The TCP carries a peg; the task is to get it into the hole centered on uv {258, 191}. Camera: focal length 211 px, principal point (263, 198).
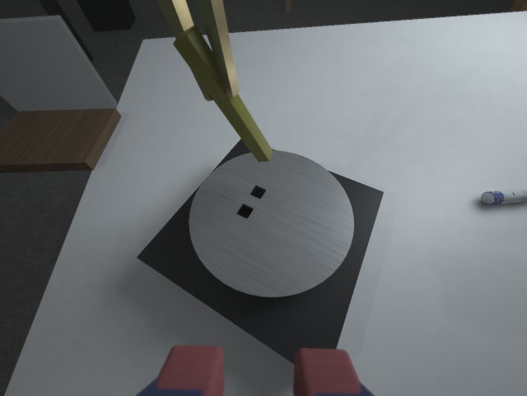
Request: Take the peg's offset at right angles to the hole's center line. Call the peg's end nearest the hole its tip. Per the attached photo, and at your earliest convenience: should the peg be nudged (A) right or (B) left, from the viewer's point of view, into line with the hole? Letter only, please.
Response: B
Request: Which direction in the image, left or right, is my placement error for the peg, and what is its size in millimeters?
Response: Right, 7.0 mm
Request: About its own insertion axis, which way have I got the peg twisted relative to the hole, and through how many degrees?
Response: Counterclockwise, through 9 degrees.
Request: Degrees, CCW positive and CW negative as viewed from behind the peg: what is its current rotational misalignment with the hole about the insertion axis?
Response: 9°
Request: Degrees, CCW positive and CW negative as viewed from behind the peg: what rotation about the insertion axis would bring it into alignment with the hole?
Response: -9°
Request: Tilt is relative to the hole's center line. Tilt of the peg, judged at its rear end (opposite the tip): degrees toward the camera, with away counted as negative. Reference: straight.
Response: -4°
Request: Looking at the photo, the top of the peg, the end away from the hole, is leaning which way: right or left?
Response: left
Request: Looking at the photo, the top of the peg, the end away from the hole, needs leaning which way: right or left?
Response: right
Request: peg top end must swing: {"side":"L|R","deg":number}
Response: {"side":"R","deg":26}
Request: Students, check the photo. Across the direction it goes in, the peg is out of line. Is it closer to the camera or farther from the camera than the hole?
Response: Farther
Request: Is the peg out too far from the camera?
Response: Yes
